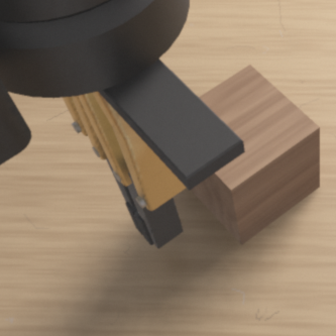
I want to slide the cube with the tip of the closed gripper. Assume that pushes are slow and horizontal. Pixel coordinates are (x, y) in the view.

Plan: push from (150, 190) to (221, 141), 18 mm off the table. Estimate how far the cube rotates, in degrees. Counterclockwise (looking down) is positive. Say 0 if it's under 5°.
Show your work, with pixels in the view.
In the view, it goes mostly right.
The center of mass is at (246, 155). Projected to the push's height, it's at (247, 162).
The push's line passes above the center of mass.
Pushing right, above the center of mass, turns it clockwise.
Answer: -21
